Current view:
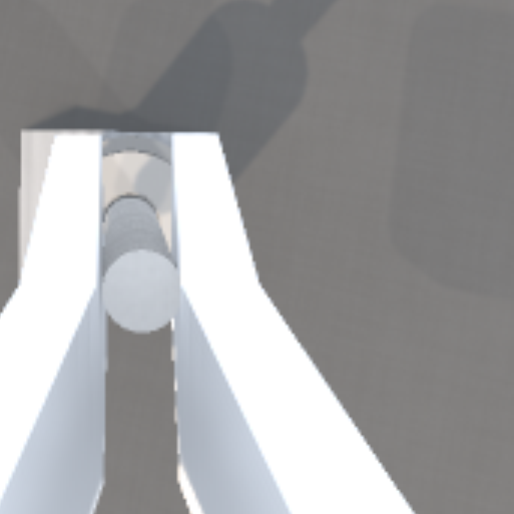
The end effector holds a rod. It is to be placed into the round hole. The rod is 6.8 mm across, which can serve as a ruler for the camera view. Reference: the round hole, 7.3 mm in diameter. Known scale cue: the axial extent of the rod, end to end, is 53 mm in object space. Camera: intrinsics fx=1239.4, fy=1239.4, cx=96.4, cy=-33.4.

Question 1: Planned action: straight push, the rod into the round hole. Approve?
Yes. It's lined up and straight, so slide it straight in.

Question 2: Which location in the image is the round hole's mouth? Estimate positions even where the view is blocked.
[130, 222]

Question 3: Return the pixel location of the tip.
[131, 224]

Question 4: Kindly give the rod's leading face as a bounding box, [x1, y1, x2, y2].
[104, 197, 157, 252]

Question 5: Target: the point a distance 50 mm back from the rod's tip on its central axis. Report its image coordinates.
[141, 286]

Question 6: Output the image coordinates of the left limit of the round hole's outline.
[102, 222]

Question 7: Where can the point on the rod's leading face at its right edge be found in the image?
[158, 224]

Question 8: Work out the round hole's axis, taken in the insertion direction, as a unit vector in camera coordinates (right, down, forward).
[0.03, 0.13, 0.99]

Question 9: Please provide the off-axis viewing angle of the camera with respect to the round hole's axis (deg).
4°

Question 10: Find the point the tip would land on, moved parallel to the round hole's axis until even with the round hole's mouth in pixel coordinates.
[131, 222]

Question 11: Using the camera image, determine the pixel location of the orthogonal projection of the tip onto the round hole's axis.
[130, 225]

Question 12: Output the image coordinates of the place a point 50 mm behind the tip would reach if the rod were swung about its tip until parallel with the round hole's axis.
[128, 268]
